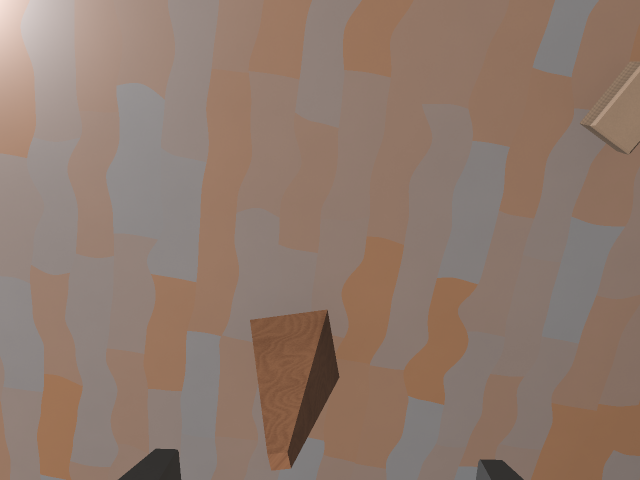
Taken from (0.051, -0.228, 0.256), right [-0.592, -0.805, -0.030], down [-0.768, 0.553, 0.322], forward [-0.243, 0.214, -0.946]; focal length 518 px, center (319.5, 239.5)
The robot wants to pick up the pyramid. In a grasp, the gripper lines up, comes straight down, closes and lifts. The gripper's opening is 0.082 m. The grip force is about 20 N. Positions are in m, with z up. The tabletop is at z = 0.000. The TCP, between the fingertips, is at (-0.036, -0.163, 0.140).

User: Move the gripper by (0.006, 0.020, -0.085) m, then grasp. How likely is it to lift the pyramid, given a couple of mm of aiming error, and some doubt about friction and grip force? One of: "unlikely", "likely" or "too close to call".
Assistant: unlikely
